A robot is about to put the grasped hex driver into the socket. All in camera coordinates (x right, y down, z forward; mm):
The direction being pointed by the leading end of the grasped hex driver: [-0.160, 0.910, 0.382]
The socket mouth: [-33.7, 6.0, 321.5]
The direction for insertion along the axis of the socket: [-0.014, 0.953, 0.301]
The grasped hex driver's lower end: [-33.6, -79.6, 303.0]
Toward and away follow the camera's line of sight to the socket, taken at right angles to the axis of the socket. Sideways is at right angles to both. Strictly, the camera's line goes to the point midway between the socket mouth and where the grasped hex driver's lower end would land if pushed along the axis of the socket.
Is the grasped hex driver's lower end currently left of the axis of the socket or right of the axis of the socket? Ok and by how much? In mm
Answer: 0 mm
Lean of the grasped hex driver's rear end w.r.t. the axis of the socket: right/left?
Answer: right
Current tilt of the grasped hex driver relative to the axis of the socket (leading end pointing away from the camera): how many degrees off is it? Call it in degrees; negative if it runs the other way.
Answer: 6
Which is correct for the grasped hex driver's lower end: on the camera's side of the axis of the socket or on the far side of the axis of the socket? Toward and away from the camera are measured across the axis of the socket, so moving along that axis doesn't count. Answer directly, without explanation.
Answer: far side
